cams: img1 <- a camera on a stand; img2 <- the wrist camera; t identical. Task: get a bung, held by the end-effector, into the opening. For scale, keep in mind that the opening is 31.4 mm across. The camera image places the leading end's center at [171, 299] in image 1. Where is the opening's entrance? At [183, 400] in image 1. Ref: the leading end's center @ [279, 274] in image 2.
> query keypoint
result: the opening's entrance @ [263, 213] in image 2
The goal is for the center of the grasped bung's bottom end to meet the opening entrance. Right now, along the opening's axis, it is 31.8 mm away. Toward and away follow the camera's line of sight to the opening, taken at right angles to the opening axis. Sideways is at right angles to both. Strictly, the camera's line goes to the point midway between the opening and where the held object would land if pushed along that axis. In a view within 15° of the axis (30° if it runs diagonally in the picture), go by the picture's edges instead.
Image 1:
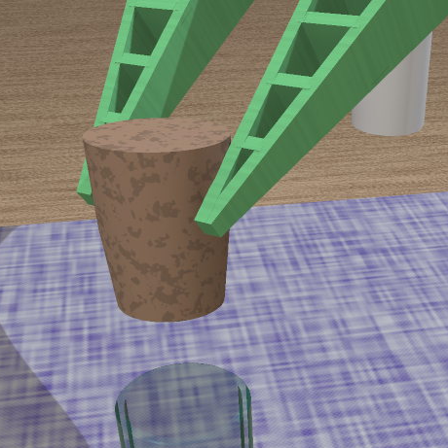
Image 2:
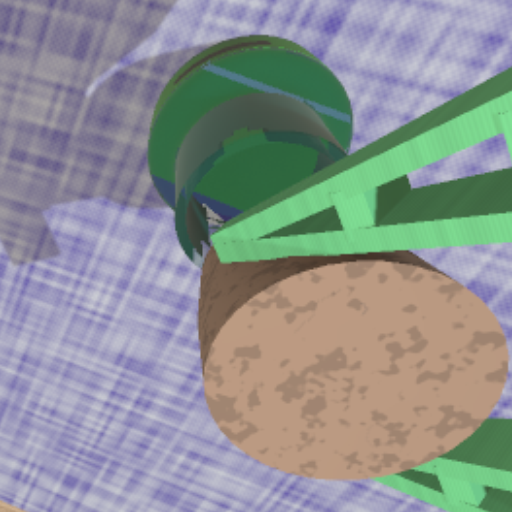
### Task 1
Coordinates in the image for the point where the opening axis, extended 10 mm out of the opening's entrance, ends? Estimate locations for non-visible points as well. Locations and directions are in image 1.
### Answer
[180, 370]

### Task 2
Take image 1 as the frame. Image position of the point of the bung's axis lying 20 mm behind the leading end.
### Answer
[165, 221]

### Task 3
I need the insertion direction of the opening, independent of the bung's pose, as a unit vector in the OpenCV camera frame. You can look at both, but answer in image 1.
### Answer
[-0.02, 0.81, 0.58]

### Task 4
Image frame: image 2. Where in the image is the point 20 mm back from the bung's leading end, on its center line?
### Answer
[305, 317]

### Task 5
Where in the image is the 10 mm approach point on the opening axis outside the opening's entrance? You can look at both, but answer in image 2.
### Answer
[268, 230]

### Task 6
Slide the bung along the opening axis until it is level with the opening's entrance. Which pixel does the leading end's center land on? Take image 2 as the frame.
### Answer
[262, 214]

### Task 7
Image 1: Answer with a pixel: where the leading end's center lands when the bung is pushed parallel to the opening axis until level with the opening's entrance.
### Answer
[182, 401]

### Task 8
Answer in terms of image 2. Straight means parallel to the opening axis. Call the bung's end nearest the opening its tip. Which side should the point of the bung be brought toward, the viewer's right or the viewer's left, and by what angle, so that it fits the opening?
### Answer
The viewer's right, 4.9°

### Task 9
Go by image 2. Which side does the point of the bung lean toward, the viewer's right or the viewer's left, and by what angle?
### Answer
The viewer's left, 4.9°

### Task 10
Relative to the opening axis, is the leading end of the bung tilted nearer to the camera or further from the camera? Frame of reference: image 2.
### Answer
Further

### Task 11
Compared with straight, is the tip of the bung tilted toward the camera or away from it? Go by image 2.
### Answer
The tip is tilted 3.8° away from the camera.
